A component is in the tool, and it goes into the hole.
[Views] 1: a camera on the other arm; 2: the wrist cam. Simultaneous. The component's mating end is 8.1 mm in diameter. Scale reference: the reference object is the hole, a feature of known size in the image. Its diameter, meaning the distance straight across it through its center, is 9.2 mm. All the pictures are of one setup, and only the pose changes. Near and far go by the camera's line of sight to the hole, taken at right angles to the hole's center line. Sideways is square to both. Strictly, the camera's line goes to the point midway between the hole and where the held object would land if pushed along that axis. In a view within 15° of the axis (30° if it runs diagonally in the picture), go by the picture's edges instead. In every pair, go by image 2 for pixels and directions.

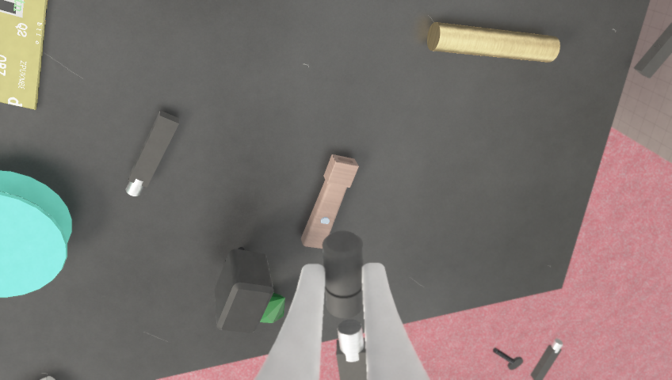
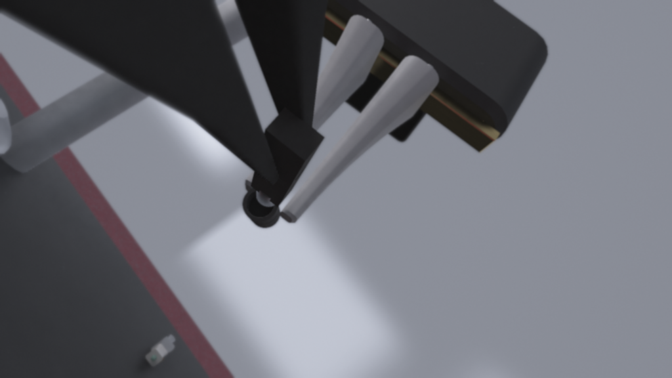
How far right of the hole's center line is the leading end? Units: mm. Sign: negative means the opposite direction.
3
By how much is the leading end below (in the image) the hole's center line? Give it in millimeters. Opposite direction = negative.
-2
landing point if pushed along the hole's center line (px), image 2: (269, 198)

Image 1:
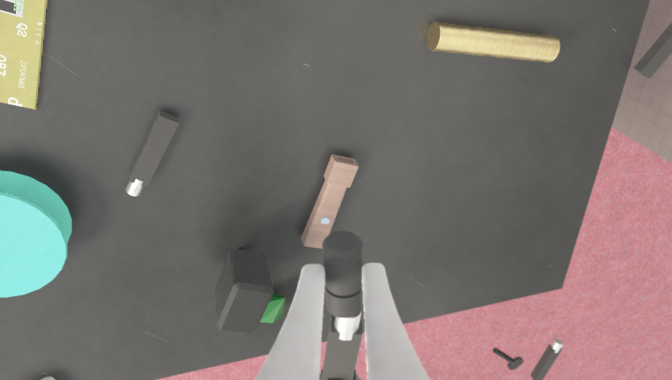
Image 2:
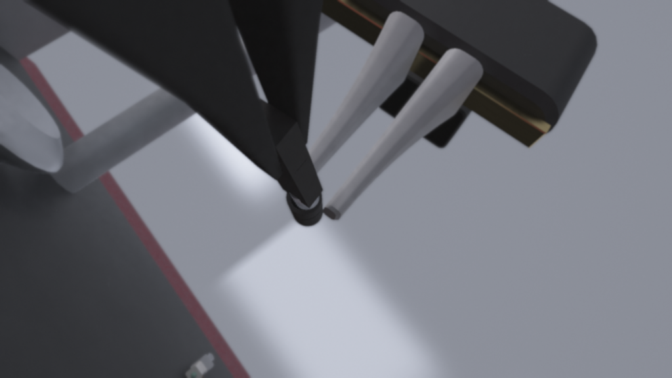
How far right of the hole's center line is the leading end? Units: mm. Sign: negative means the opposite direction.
1
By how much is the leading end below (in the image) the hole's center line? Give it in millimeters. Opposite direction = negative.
1
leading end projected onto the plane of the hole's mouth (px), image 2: (307, 199)

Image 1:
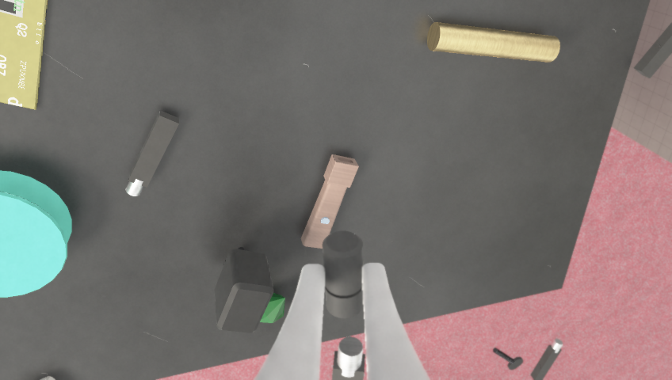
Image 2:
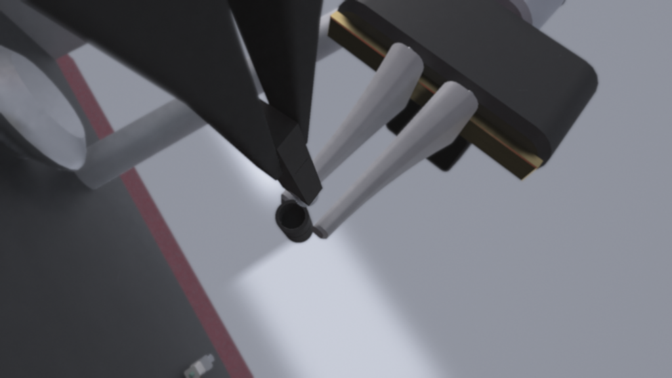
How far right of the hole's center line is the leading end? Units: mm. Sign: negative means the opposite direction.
6
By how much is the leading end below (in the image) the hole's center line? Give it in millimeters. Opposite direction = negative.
-4
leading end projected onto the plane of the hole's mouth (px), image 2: (309, 203)

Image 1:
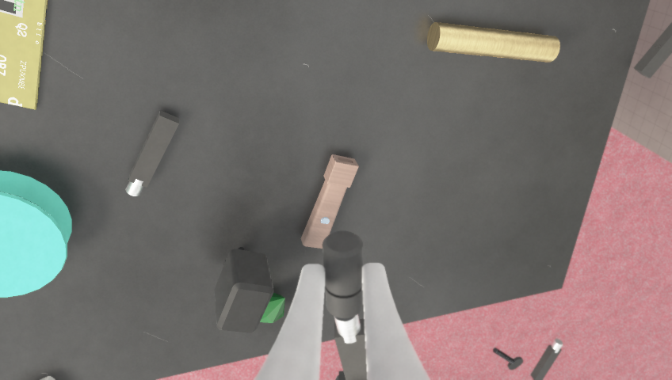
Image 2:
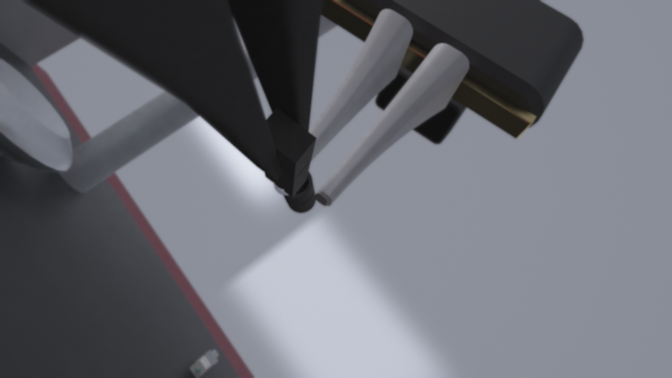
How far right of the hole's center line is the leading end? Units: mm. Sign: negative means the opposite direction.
-3
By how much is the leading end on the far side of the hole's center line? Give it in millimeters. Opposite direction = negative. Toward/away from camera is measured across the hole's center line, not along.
-2
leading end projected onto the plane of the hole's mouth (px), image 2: (288, 190)
